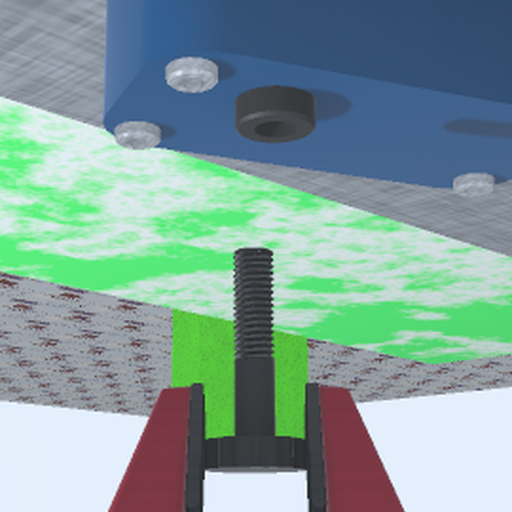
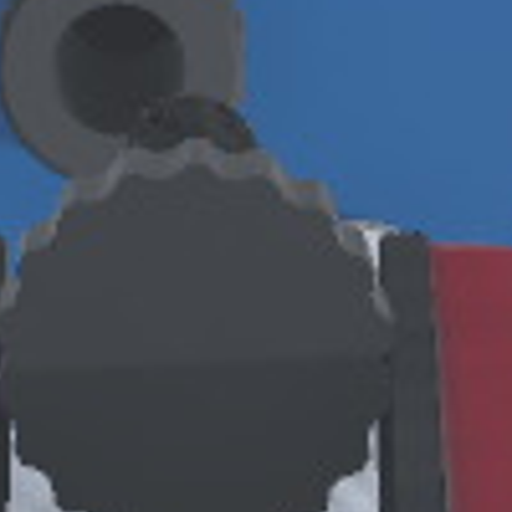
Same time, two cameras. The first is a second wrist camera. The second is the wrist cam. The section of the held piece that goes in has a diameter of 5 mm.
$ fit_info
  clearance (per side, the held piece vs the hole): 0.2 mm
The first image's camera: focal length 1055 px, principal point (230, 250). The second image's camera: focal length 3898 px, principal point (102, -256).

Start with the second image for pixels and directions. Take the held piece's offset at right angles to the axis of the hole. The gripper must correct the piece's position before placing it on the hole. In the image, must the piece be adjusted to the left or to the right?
To the left
